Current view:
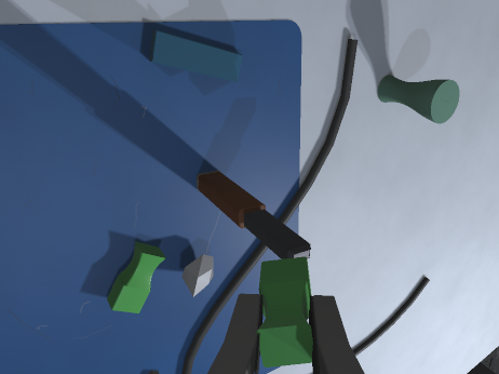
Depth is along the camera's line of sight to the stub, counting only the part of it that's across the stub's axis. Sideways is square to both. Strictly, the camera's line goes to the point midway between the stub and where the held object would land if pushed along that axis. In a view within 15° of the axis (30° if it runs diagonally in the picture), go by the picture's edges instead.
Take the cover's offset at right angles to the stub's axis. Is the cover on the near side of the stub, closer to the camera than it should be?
Yes
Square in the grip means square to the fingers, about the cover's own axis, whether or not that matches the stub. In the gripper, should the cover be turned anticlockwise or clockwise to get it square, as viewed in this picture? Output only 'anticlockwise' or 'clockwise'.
clockwise
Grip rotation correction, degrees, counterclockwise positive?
-9°
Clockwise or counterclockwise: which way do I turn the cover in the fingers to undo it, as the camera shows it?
clockwise
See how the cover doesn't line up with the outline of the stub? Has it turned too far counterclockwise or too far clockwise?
counterclockwise
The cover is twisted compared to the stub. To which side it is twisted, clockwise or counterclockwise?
Counterclockwise
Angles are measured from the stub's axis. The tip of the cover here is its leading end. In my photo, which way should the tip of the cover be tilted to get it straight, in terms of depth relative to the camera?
Toward the camera
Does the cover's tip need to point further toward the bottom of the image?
Yes
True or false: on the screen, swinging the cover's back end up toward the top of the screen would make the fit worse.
False
